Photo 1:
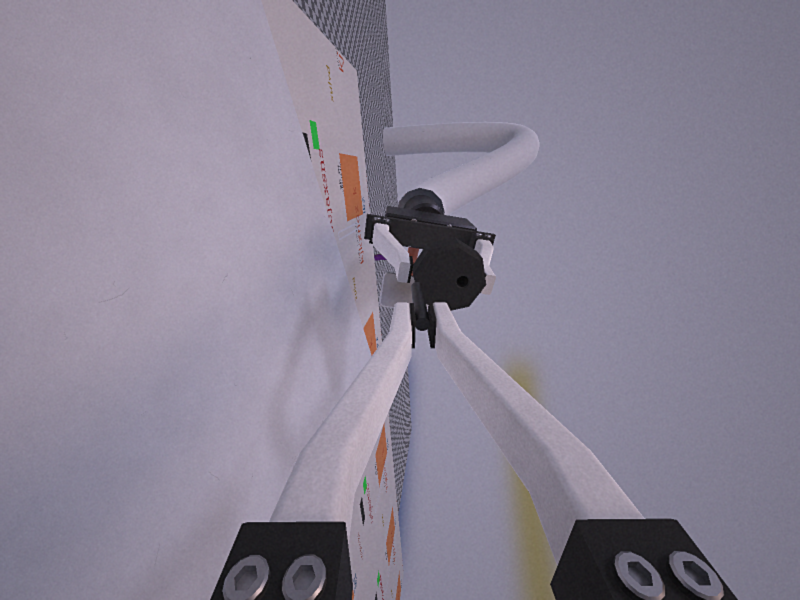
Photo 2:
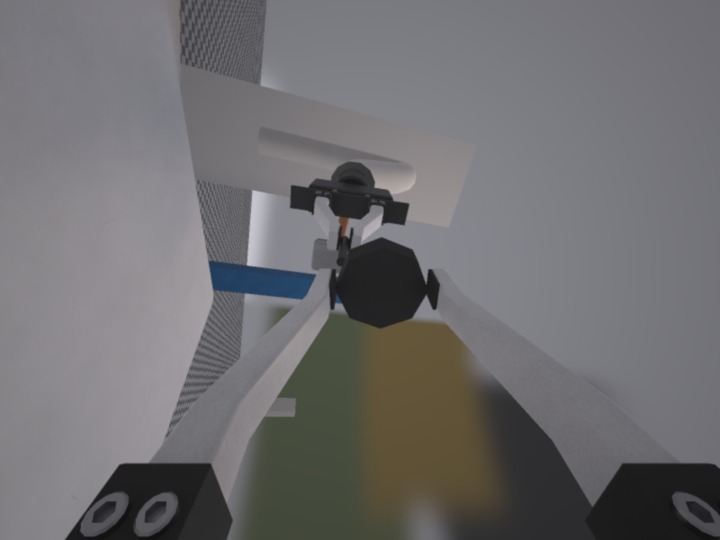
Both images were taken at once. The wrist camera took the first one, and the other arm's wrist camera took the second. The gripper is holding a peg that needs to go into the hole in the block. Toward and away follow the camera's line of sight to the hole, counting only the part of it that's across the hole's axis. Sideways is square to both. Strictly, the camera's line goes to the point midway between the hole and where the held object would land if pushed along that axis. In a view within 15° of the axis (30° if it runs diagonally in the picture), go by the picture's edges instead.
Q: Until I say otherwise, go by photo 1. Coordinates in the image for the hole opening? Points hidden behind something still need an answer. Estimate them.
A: (462, 281)
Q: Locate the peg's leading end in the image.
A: (416, 287)
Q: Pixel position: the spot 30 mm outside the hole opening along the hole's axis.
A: (474, 304)
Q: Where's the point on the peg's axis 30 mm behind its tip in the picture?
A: (420, 314)
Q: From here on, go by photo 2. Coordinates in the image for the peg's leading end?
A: (341, 262)
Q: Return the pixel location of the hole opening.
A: (393, 276)
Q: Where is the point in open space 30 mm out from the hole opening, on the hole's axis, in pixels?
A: (388, 254)
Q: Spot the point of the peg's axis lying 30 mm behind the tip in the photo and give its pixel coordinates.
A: (344, 244)
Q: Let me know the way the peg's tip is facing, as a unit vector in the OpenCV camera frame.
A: [0.00, 0.44, -0.90]
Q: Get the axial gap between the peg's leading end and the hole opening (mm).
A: 21 mm
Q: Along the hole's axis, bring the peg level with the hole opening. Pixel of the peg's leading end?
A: (339, 277)
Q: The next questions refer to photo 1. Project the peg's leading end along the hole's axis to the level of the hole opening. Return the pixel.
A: (414, 273)
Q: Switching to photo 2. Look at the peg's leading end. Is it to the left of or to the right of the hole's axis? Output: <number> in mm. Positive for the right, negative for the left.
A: -29
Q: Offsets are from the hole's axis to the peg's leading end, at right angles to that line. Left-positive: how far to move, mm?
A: -29 mm
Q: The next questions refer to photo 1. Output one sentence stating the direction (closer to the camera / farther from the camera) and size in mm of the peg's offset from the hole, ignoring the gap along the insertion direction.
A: The peg is 15 mm closer to the camera.
